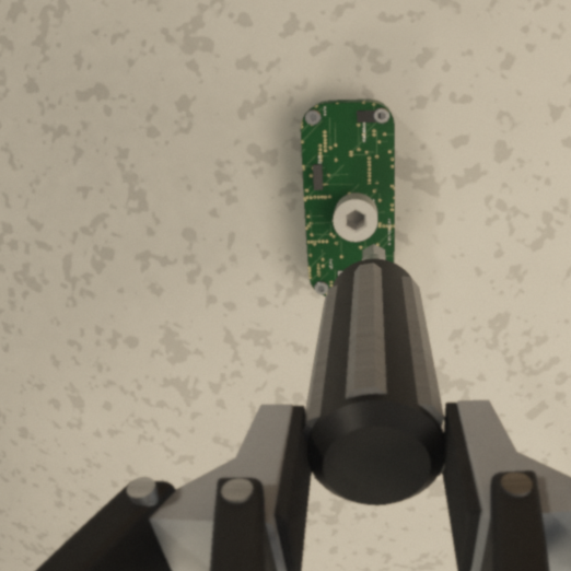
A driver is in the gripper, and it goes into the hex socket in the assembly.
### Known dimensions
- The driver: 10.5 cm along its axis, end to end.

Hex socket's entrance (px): (355, 220)
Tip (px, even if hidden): (373, 255)
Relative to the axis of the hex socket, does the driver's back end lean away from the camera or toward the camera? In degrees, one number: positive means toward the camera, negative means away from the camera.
0
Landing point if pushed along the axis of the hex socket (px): (373, 222)
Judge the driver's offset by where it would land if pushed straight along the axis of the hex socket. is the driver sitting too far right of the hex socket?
yes
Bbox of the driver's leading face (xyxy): [364, 245, 383, 264]
